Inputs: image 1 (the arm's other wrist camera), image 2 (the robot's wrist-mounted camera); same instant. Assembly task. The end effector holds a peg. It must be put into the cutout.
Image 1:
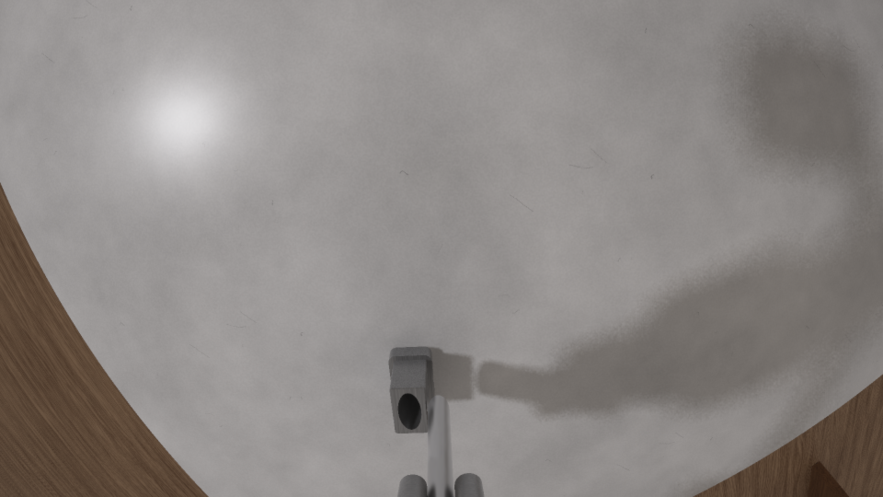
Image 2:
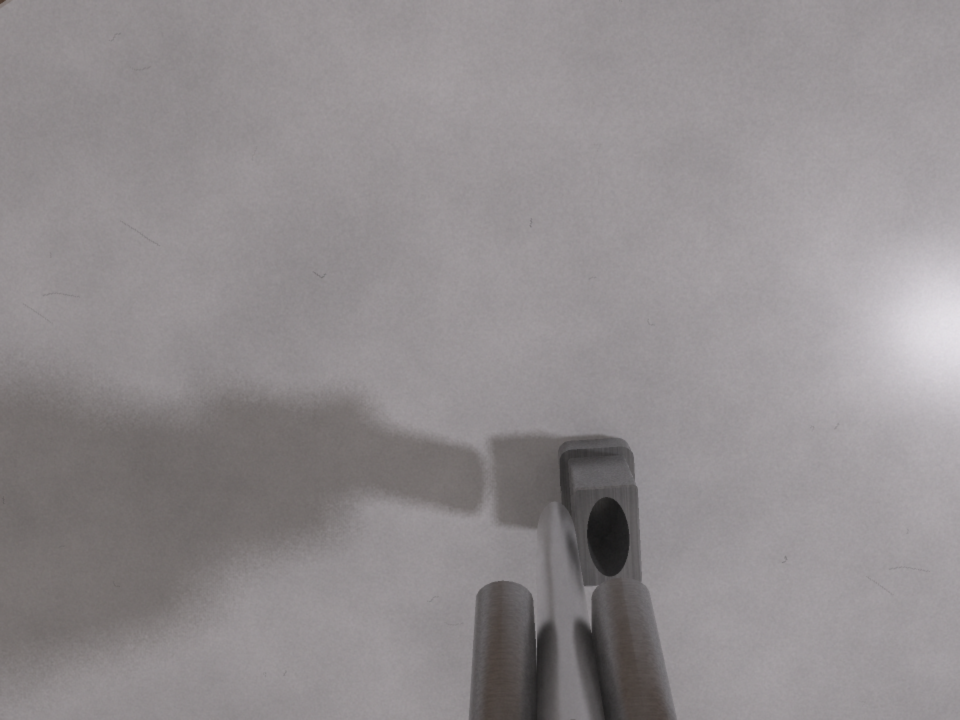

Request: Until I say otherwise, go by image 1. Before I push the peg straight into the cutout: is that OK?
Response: Not yet. Tilt the peg's rear end 4° toward the camera, pivoting on its tip. Move the peg 10.5 mm left and 1.0 mm away from the camera. Then guide it straight in.
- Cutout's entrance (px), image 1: (409, 412)
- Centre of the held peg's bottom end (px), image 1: (438, 412)
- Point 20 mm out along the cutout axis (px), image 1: (406, 448)
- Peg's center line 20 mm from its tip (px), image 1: (439, 452)
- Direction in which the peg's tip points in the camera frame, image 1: [-0.02, -0.39, 0.92]
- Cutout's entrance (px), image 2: (608, 537)
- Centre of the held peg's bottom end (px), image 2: (556, 541)
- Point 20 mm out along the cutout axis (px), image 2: (621, 586)
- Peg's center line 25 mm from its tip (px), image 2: (560, 596)
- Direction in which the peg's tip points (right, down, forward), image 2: [0.08, -0.11, 0.99]
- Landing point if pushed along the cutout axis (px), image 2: (556, 539)
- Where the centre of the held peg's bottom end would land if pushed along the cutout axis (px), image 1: (438, 410)
